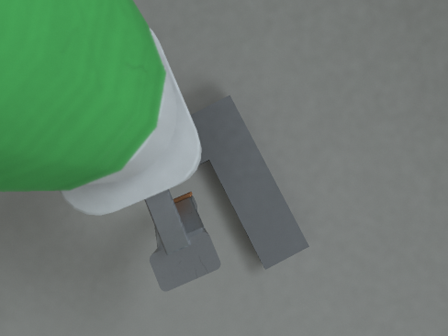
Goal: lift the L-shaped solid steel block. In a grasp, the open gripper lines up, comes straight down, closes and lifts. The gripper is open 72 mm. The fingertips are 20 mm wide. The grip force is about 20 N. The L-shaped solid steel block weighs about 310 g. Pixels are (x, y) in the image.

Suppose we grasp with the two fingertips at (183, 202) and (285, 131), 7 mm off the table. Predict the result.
It's held firmly, and lifts cleanly.
